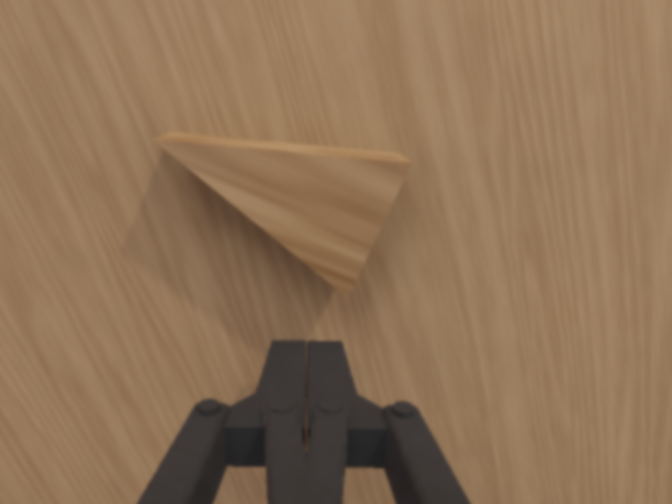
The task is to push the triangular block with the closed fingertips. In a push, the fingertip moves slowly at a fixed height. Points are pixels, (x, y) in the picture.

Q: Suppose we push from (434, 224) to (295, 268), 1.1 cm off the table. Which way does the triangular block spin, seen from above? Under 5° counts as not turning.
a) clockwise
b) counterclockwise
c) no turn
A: a
